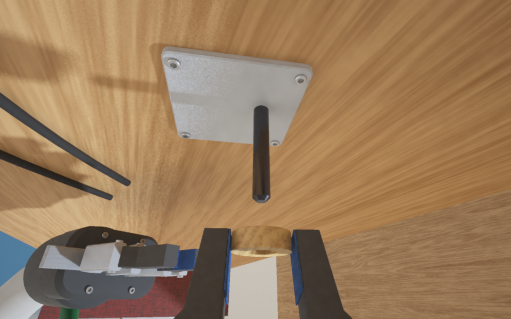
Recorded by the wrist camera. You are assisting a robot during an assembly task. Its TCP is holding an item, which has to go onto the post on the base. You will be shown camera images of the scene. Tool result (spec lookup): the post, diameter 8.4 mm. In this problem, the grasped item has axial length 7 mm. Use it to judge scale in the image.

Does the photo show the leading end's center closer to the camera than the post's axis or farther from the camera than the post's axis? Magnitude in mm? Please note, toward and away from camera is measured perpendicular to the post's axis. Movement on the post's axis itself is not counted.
closer, 5.6 mm

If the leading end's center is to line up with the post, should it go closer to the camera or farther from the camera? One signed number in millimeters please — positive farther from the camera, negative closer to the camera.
+5.6
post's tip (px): (261, 201)
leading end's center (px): (261, 232)
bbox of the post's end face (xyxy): [256, 200, 266, 203]
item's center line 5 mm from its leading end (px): (261, 245)
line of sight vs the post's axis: 70.7°
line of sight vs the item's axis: 77.4°
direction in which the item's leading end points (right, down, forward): [0.01, -0.88, 0.48]
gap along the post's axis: 15.0 mm
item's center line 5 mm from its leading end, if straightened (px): (261, 245)
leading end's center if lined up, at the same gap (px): (261, 235)
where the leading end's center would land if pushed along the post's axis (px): (261, 197)
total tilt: 0.0°
